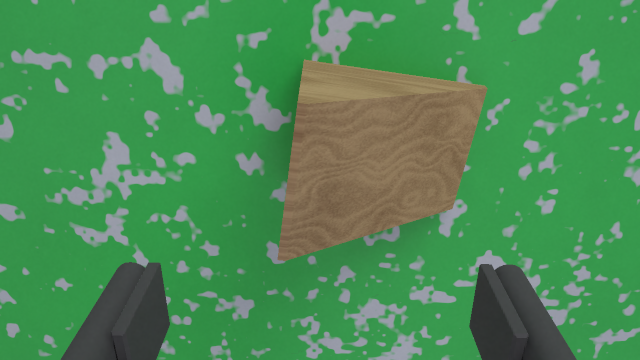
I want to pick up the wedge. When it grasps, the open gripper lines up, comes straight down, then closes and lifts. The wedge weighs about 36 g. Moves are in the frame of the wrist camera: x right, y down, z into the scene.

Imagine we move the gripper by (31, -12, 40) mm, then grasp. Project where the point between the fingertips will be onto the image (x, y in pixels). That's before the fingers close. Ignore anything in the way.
(429, 218)

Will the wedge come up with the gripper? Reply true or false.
false
